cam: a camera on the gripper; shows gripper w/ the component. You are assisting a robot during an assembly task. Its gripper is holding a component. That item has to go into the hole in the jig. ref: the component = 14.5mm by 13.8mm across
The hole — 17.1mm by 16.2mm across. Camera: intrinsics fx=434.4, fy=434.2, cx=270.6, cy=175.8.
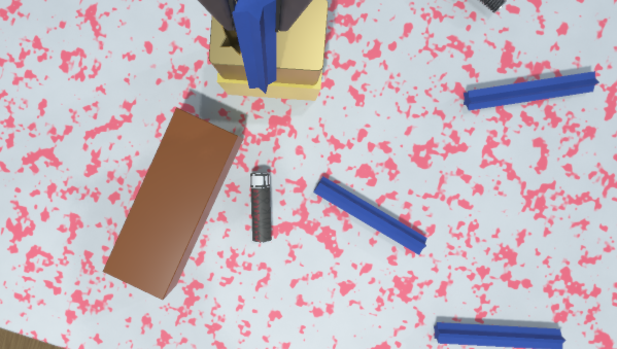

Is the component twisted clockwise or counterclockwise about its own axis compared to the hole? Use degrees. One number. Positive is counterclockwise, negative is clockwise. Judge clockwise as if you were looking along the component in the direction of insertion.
4
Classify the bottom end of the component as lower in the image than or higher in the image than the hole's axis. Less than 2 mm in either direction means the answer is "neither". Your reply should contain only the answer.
lower
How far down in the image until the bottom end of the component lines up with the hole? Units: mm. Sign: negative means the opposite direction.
-24.5
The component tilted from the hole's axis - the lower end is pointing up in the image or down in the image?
down
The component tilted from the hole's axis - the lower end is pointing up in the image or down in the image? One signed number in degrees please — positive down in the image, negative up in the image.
6
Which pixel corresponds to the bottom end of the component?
[261, 80]
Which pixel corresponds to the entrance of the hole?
[235, 37]
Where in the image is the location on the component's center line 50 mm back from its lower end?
[257, 44]
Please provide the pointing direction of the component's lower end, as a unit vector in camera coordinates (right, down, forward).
[0.01, 0.07, 1.00]
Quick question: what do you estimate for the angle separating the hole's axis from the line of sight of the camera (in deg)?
17 deg
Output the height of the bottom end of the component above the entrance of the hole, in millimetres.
8.0 mm
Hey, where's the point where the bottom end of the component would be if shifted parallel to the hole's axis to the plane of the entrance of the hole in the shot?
[262, 83]
